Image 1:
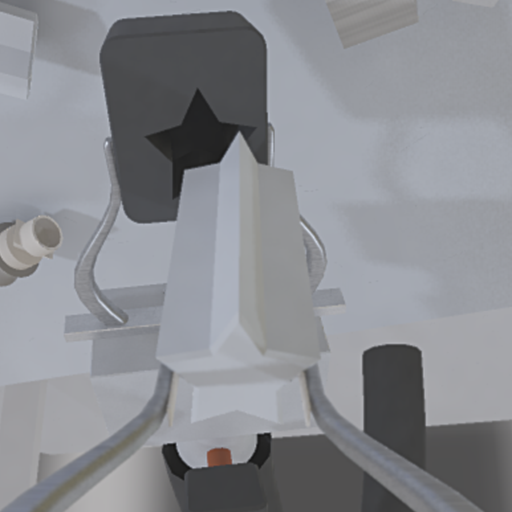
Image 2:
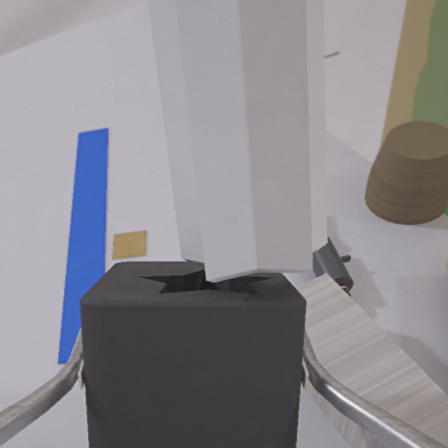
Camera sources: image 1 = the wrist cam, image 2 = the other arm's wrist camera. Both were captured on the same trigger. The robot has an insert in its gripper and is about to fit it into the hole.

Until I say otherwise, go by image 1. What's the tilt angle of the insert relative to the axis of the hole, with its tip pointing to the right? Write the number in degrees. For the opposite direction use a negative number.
8
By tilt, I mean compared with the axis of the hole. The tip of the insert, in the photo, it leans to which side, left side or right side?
right
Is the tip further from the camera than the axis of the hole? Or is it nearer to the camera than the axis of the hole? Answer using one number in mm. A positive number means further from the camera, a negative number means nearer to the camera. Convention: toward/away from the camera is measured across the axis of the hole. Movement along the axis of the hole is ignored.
13.0
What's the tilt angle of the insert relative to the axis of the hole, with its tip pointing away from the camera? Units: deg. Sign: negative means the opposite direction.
-4
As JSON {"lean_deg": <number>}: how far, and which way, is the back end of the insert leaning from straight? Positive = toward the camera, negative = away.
{"lean_deg": -4}
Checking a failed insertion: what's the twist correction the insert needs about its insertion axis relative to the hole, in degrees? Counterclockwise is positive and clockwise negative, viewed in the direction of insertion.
3°
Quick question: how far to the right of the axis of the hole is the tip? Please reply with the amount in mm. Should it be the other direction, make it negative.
8.6
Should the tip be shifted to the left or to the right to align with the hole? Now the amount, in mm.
left, 8.6 mm
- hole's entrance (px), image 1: (202, 150)
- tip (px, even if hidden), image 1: (238, 185)
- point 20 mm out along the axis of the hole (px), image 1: (206, 169)
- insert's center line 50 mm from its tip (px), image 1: (238, 265)
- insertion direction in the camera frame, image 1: [-0.09, -0.59, 0.80]
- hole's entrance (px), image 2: (207, 281)
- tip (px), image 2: (255, 261)
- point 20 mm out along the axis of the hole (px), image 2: (207, 202)
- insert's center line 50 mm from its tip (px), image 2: (237, 20)
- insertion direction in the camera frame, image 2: [0.00, 0.95, 0.30]
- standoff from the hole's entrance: 6.8 mm
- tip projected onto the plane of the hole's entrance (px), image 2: (253, 289)
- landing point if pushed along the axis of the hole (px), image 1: (236, 179)
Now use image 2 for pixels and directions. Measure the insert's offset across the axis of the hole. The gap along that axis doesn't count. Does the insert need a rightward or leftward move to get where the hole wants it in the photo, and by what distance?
Leftward, 11.9 mm
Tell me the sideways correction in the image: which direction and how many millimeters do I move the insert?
Left, 11.9 mm
